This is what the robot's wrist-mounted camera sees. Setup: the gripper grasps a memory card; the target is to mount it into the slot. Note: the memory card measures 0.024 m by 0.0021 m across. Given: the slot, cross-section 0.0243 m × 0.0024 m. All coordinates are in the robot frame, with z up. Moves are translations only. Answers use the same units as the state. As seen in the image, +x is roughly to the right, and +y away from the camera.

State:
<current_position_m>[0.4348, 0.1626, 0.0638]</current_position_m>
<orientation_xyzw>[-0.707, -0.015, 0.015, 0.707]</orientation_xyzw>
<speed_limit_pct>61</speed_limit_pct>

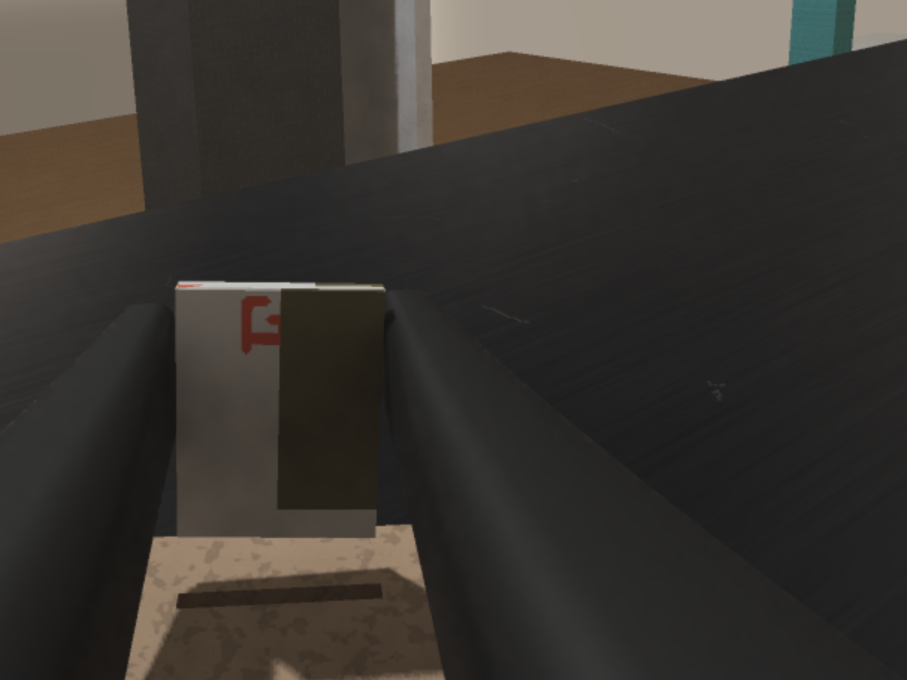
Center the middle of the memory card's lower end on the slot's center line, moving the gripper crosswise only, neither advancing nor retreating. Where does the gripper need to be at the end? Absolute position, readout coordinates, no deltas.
[0.4351, 0.1582, 0.0638]

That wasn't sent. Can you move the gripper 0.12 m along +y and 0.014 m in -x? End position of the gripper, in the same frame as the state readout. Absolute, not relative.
[0.4208, 0.2826, 0.0638]
